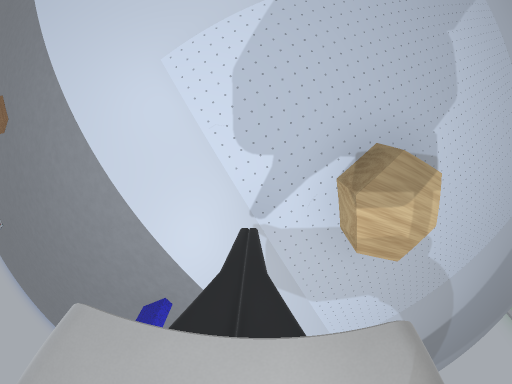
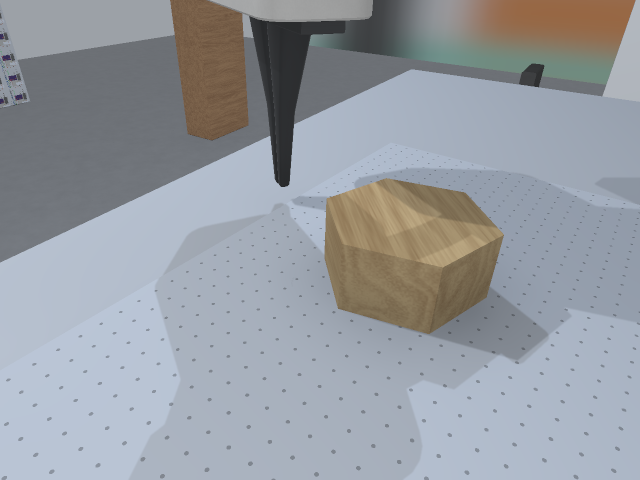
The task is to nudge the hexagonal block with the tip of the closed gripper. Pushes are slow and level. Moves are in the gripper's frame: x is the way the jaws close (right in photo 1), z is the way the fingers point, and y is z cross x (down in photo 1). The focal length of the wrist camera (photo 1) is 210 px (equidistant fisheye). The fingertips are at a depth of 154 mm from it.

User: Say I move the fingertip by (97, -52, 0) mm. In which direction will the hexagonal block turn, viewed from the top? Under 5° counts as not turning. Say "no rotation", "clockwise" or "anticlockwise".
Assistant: clockwise

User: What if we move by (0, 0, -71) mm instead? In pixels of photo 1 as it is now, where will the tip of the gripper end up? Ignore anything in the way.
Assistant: (240, 305)

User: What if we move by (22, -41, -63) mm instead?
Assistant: (292, 219)

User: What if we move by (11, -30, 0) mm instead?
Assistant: (263, 193)

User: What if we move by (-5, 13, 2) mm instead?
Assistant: (242, 244)

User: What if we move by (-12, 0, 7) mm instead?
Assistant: (233, 226)

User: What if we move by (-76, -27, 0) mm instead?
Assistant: (151, 197)
